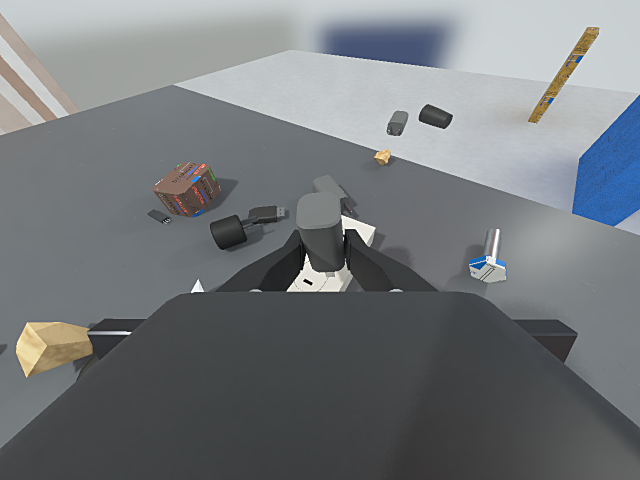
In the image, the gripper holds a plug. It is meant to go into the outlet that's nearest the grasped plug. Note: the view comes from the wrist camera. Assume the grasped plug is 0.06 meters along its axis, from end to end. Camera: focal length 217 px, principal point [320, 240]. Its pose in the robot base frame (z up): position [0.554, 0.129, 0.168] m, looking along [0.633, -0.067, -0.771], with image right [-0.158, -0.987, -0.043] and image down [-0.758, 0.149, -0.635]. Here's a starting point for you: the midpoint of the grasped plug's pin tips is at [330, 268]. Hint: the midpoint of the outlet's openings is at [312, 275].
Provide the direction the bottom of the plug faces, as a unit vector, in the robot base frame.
[0.02, -0.10, -0.99]
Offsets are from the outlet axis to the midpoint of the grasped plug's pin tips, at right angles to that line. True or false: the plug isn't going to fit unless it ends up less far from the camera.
False
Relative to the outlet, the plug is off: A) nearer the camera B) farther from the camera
A
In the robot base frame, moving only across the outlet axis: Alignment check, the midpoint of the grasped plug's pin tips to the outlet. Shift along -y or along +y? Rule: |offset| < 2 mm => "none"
+y
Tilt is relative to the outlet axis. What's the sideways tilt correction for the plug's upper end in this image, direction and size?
Right, 6°
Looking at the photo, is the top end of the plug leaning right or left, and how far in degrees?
Left, 6°
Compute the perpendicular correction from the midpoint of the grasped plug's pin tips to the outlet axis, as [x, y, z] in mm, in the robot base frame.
[5.4, 13.3, 0.0]
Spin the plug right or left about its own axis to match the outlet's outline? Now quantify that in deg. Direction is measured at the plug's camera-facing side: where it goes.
30° left
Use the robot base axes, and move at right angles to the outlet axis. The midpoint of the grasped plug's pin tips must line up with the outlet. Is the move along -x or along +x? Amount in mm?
5.4 mm +x
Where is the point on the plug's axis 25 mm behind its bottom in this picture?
[326, 248]
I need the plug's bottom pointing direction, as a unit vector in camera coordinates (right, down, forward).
[0.14, 0.60, 0.79]
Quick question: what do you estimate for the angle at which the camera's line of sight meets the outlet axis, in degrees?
30
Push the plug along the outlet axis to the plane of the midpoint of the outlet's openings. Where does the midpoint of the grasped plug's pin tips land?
[330, 279]
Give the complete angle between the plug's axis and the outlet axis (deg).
6
